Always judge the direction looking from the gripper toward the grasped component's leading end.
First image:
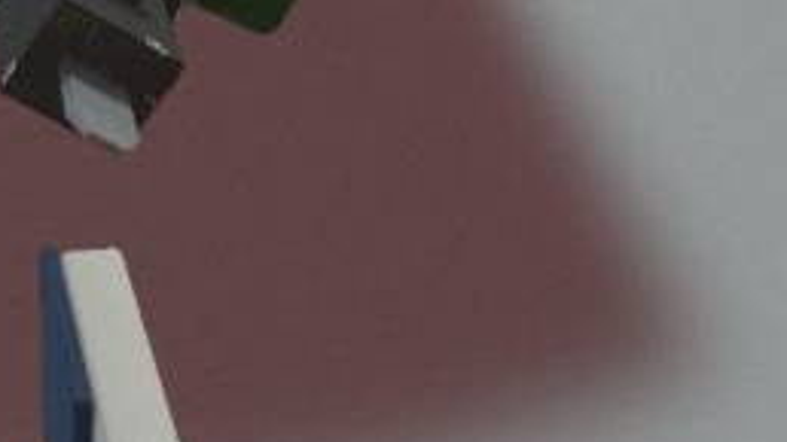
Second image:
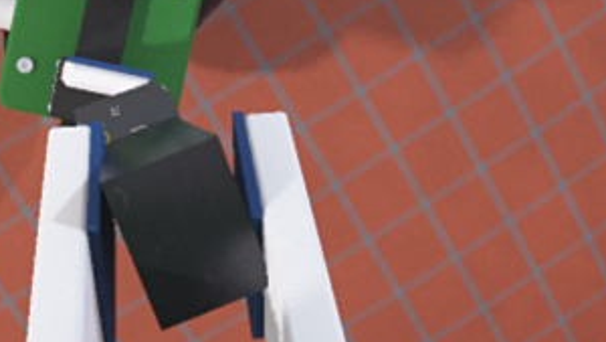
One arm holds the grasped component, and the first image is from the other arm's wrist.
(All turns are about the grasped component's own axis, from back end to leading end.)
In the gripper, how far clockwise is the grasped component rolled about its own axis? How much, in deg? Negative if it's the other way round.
-17
